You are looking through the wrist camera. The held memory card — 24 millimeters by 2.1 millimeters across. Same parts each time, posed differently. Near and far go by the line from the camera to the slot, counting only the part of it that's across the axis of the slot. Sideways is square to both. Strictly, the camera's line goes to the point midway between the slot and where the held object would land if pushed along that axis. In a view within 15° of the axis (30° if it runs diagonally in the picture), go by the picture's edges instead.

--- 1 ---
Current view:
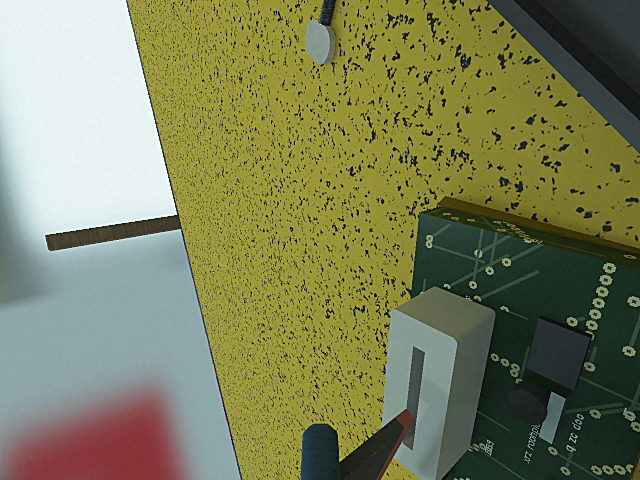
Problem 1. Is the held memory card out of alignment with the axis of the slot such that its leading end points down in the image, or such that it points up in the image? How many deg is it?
0.6° down
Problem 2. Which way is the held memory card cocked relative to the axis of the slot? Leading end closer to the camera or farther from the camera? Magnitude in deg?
1.0° farther
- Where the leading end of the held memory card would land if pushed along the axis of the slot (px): [417, 426]

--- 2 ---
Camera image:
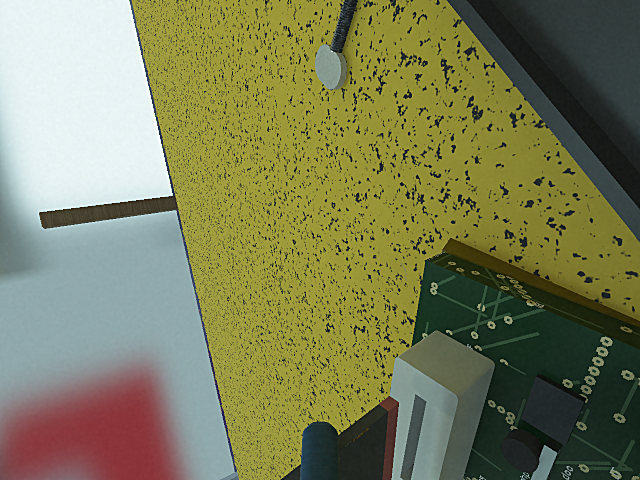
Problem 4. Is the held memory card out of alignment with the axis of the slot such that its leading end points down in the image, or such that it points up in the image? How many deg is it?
0.0°
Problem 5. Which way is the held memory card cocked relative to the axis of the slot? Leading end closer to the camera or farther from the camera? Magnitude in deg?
0.0°
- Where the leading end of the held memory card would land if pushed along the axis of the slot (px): [419, 423]

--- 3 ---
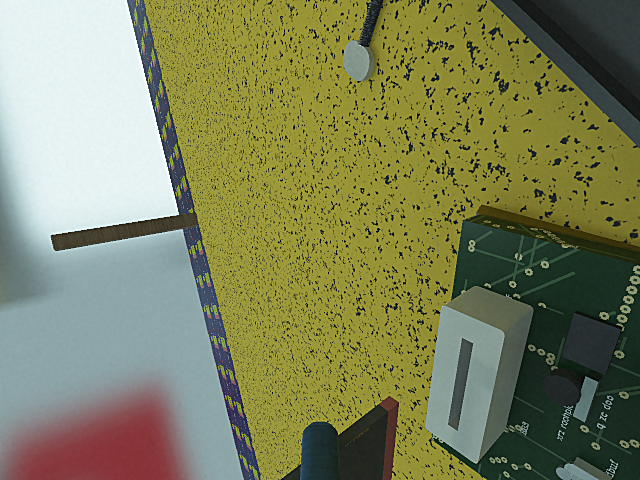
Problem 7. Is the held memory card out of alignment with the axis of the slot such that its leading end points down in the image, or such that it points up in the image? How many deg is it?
0.0°
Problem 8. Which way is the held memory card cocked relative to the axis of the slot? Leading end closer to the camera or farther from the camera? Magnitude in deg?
0.0°
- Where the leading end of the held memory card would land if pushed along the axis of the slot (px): [459, 386]

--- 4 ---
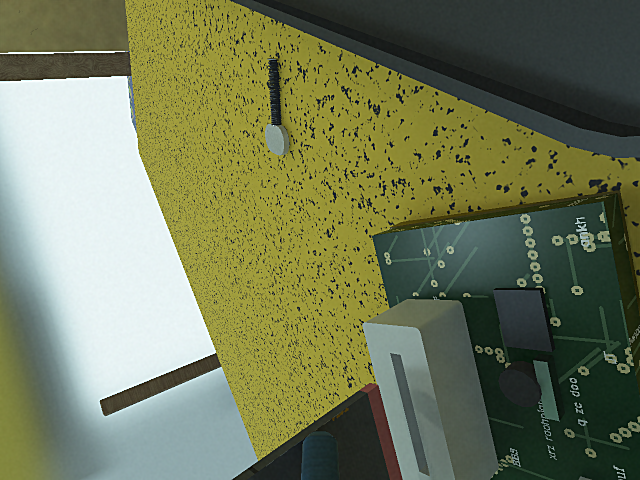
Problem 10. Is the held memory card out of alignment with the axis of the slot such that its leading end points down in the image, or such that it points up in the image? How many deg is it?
0.0°
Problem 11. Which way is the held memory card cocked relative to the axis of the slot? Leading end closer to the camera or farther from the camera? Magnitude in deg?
0.0°
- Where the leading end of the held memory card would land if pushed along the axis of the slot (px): [409, 428]

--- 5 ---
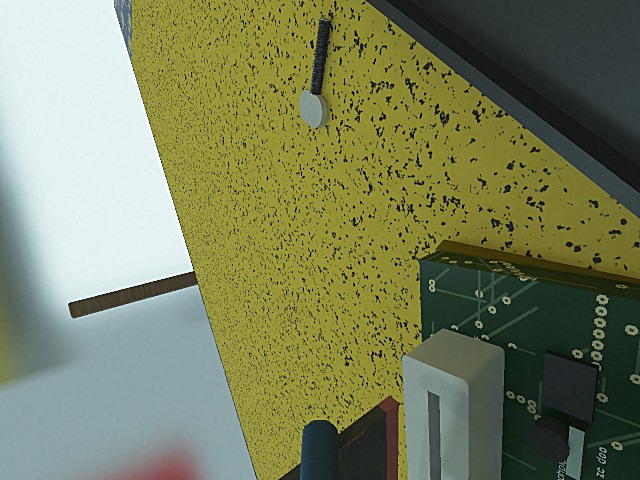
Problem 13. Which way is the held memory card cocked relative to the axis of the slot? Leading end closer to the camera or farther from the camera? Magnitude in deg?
7.2° closer
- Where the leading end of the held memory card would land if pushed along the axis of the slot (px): [427, 417]

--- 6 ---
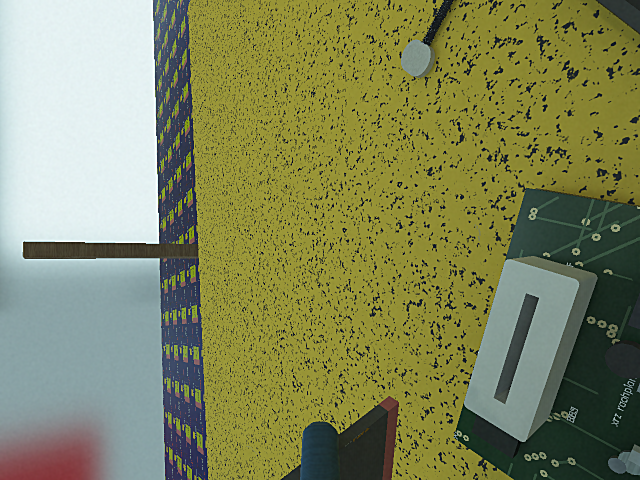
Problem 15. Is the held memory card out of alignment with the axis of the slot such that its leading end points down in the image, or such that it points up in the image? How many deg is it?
7.5° up
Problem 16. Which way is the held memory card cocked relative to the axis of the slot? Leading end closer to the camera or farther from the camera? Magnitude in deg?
10.7° closer
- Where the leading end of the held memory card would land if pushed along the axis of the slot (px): [462, 403]

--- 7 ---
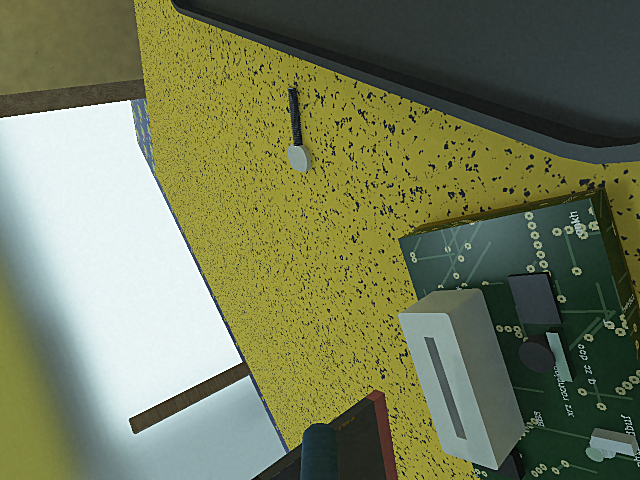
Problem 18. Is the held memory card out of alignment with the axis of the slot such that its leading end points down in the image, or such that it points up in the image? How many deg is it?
1.6° down
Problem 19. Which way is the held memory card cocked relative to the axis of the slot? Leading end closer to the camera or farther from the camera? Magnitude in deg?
2.6° farther
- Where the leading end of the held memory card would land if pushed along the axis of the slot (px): [453, 387]

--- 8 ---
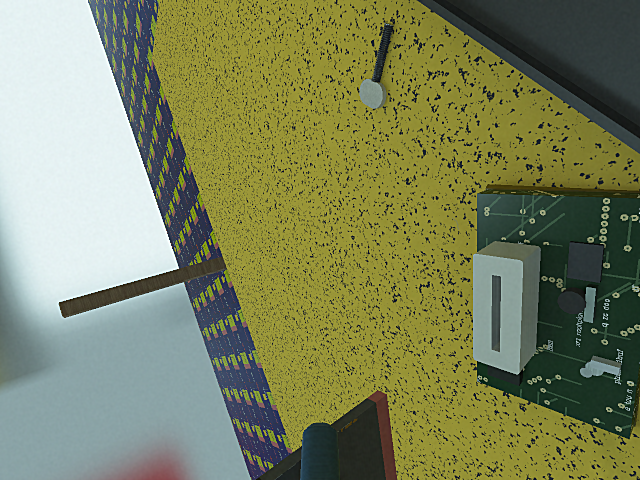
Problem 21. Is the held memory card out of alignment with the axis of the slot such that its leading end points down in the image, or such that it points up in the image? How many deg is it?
2.9° down
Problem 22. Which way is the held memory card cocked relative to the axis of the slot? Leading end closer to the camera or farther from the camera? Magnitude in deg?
0.6° closer
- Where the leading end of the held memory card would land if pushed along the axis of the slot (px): [515, 319]
